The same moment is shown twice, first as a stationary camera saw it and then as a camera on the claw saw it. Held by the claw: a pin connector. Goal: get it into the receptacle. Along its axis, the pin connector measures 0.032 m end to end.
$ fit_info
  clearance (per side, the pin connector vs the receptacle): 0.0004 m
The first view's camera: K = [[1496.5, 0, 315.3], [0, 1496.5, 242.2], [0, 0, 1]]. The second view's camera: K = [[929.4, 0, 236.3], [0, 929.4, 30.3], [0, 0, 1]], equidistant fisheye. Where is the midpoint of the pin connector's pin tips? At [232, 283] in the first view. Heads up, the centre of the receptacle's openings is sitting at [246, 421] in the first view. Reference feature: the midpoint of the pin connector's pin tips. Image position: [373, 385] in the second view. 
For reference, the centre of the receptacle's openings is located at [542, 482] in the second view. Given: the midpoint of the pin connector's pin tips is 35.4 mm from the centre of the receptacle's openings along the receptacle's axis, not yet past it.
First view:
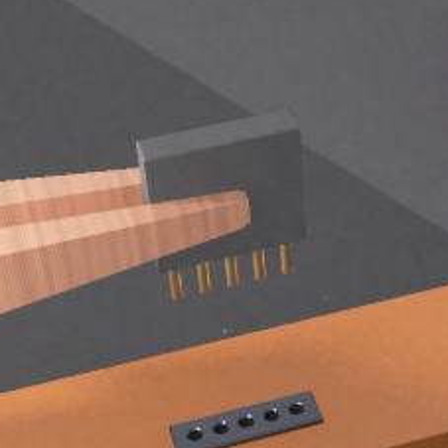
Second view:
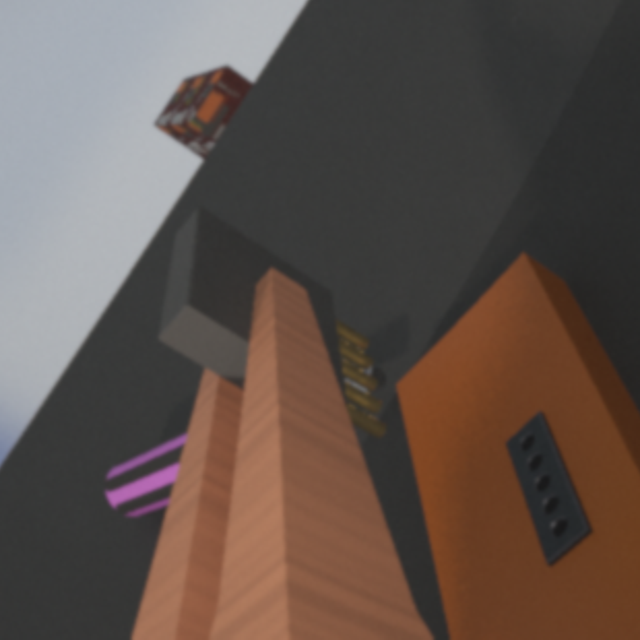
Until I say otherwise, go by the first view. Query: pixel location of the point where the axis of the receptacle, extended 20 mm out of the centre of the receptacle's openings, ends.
[238, 345]
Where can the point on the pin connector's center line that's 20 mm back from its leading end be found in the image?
[224, 193]
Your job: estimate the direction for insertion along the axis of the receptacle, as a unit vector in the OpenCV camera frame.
[0.04, 0.78, 0.63]
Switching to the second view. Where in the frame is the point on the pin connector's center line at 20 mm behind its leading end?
[257, 315]
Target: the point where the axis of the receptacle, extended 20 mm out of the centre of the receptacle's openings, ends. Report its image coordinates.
[451, 432]
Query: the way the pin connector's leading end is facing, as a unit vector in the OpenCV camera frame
[0.80, 0.58, 0.14]
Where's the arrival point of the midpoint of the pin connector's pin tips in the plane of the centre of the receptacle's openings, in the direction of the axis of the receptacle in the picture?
[543, 481]
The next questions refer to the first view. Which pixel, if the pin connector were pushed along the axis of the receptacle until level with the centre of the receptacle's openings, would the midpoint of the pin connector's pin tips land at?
[246, 422]
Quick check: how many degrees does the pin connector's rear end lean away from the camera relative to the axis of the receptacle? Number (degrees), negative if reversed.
0
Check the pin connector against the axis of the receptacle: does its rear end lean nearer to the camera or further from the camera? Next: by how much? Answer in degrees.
0 degrees
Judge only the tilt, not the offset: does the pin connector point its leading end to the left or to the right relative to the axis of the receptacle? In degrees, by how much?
0 degrees
